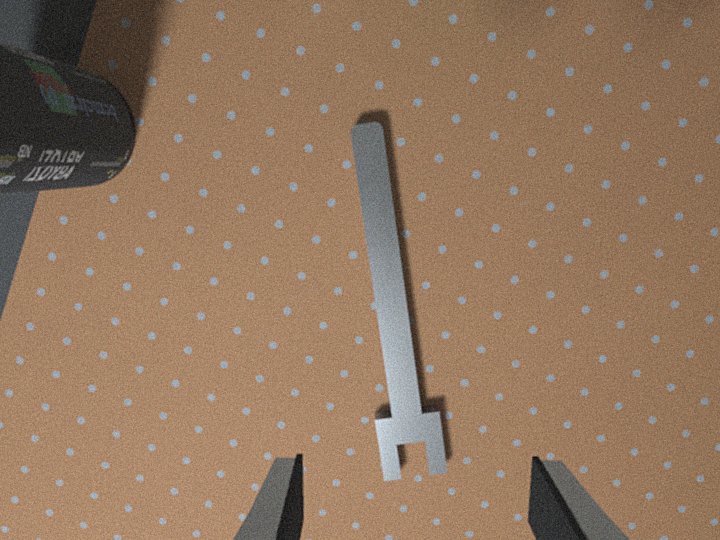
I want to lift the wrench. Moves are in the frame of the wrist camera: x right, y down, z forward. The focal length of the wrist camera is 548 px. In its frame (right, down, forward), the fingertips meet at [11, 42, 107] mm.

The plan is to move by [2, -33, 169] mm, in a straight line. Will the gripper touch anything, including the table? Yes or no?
Yes

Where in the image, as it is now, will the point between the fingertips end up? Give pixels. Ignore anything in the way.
[386, 288]

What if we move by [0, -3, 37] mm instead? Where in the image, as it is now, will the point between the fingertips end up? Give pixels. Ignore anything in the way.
[401, 422]
